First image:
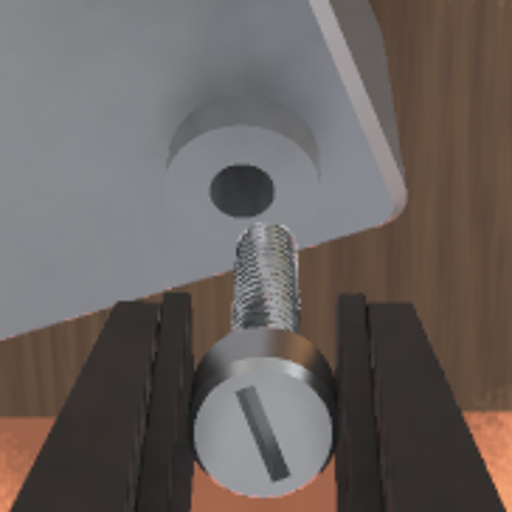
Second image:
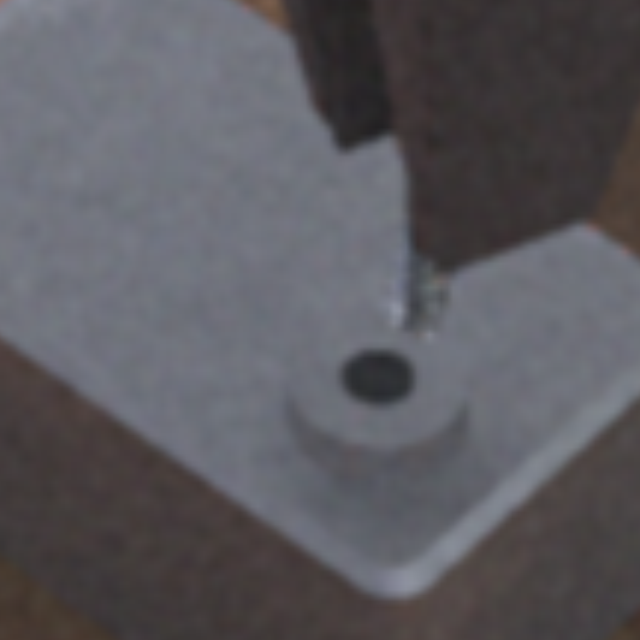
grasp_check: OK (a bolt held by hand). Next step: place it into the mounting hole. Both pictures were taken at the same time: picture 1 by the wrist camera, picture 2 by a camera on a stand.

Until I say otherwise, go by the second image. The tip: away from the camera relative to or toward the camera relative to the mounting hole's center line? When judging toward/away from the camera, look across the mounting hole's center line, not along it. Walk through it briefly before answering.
The second image: tip at (411, 315), mounting hole at (378, 377)
The first image: tip at (266, 248), mounting hole at (242, 191)
Let g be the gap along the axis, d the offset away from the second image's camera, and s the offset to the right in the second image
s ≈ 2.9 mm
In the second image it looks 5.5 mm out along the axis: 0.68 g + 0.74 d = 5.5
In the first image it looks 4.9 mm out along the axis: 0.65 g - 0.35 d - 0.68 s = 4.9
Solving: g = 9.8 mm, d = -1.5 mm
So: Toward

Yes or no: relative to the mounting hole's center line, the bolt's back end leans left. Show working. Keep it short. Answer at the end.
Tip at (411, 315)
10 mm back along its center line: (433, 231)
If it were straight, that would be at (413, 236)
The difference has a component of 19.9 px right
At about 11.27 px/mm, that's 19.9 / 11.27 = 1.8 mm
Its back end leans asin(1.8 / 10) = 10° that way, so its tip points left
So: No

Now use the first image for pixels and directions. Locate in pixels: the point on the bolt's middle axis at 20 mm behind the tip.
(263, 395)

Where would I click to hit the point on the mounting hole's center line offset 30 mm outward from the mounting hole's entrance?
(227, 459)

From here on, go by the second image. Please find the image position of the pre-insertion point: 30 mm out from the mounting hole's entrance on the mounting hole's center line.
(383, 139)

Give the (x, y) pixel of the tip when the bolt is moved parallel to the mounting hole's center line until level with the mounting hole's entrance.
(409, 391)

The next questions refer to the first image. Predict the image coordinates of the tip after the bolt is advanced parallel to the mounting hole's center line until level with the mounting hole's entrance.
(268, 178)

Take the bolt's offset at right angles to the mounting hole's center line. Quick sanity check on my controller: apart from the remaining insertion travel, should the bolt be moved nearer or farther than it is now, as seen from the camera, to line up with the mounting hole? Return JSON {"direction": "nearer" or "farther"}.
{"direction": "farther"}

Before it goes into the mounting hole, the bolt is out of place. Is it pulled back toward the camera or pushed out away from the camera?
Pulled back
